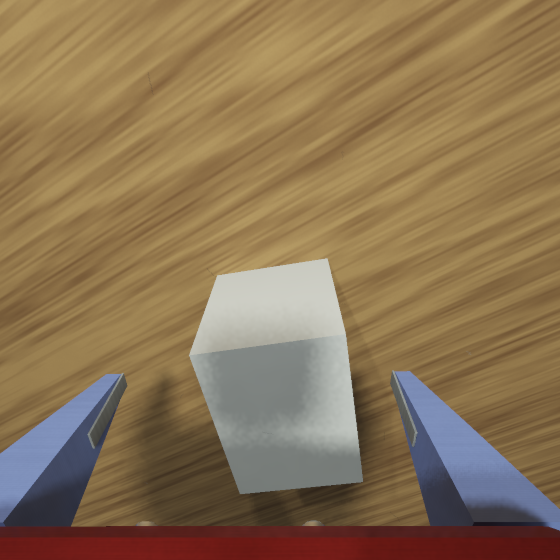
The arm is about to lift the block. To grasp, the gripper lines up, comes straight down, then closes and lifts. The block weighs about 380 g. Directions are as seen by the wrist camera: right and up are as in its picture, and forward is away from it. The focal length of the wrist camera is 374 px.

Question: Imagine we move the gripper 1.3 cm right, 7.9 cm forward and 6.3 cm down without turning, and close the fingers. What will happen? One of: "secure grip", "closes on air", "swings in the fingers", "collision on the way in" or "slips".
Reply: slips
